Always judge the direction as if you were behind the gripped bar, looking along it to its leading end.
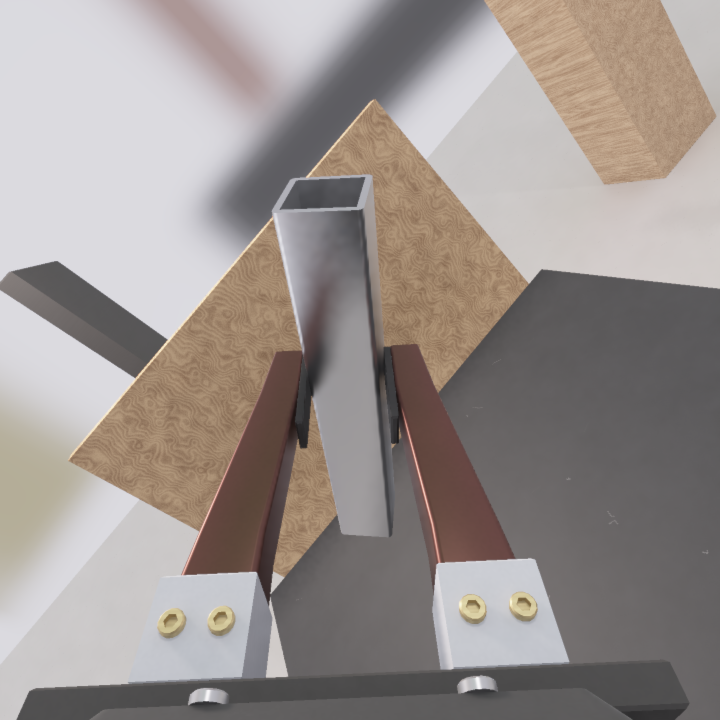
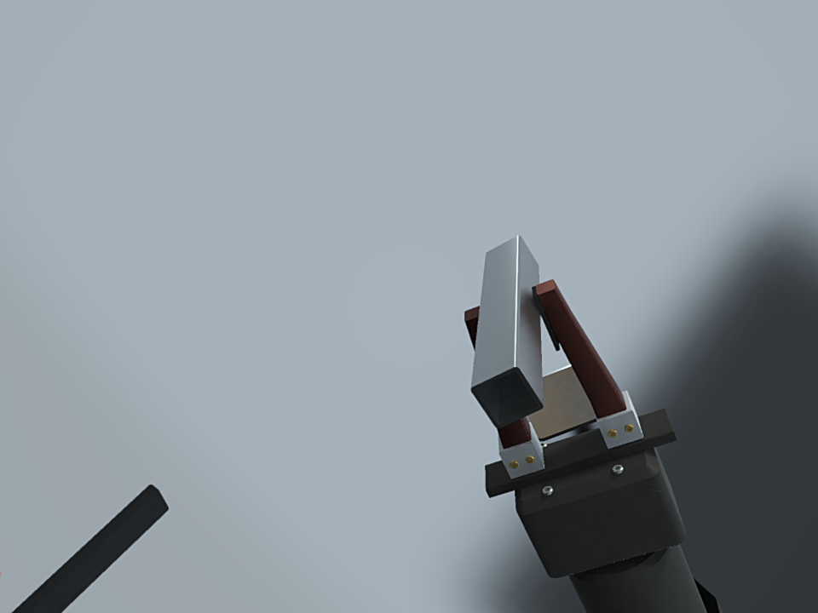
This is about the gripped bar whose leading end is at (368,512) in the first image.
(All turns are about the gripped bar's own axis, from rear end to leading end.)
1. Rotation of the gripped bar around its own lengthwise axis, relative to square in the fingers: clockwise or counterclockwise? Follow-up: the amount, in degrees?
8° clockwise
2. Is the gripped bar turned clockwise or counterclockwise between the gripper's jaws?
Clockwise
